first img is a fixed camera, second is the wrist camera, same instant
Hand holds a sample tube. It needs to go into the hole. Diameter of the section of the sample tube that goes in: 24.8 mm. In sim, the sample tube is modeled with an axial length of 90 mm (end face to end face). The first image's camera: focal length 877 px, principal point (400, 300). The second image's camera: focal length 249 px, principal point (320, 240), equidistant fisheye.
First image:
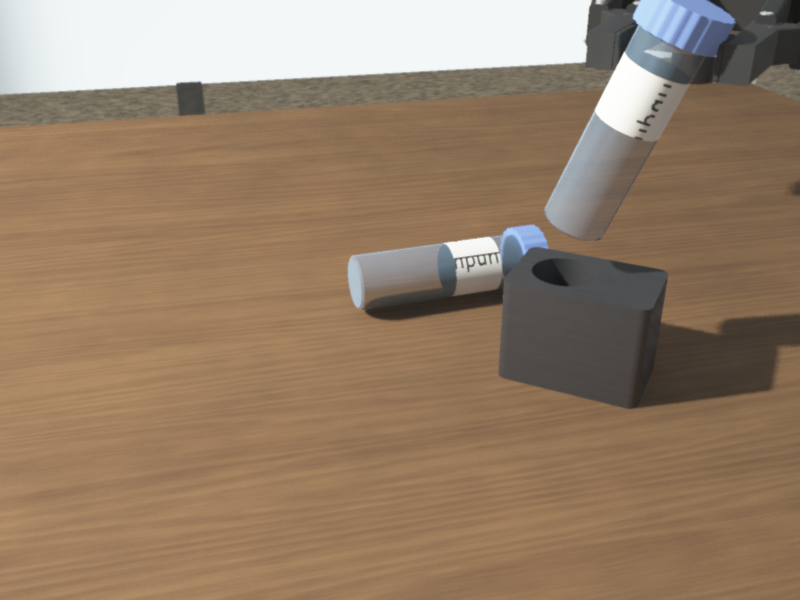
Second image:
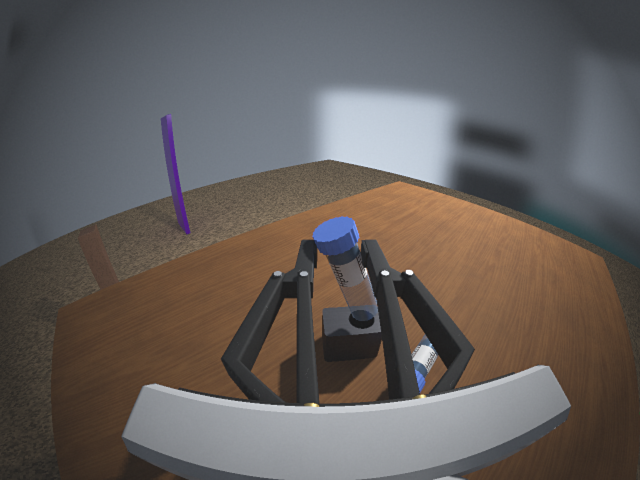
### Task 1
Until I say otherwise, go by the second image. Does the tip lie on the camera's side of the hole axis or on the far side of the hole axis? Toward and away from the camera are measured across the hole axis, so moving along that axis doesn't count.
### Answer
Camera's side
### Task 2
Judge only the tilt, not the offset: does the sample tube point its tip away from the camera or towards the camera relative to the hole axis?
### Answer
Away
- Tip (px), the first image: (573, 224)
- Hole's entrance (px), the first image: (564, 271)
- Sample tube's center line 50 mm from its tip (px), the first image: (634, 109)
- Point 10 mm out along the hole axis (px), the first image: (566, 248)
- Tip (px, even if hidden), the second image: (365, 310)
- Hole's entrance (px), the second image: (361, 319)
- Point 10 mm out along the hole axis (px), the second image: (362, 311)
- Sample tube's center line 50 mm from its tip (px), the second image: (349, 270)
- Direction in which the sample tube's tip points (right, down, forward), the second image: [0.35, 0.80, 0.49]
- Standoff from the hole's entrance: 1.78 cm
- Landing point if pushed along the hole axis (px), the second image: (363, 323)
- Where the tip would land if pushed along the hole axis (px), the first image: (568, 265)
